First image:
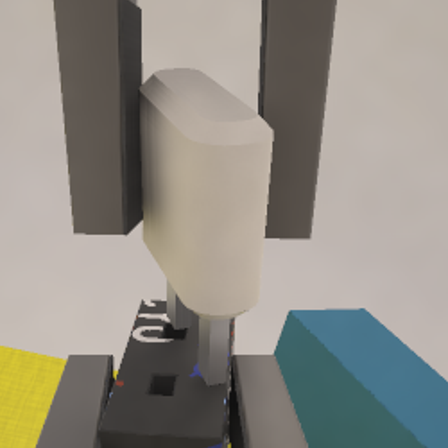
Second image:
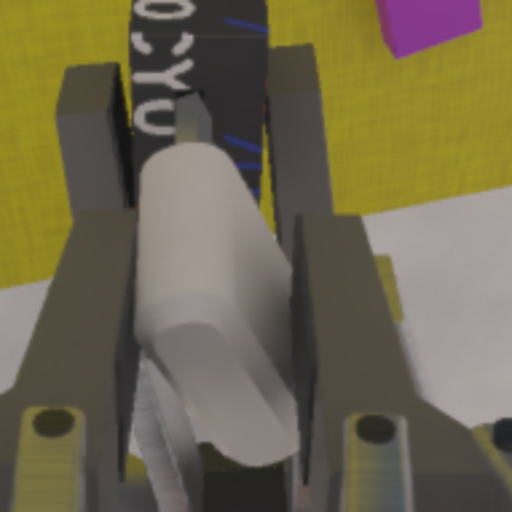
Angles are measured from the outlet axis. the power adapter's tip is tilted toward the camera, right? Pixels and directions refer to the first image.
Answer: no
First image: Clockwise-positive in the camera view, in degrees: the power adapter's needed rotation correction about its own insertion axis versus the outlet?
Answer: 24°
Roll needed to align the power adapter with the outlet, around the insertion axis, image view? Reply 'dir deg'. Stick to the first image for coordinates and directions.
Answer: cw 24
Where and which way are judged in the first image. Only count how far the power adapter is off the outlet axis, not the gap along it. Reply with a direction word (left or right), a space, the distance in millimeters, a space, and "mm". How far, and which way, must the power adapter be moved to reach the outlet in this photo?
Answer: left 5.6 mm
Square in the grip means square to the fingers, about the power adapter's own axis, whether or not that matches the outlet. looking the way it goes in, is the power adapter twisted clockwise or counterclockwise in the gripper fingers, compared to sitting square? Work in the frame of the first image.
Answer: counterclockwise
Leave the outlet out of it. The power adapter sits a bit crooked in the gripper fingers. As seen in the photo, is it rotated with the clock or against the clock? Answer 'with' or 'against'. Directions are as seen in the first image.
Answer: against
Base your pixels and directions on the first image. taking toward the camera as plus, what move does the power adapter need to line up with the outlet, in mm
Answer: +1.5 mm
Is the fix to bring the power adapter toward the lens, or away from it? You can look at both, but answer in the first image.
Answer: Toward the lens, 1.5 mm.
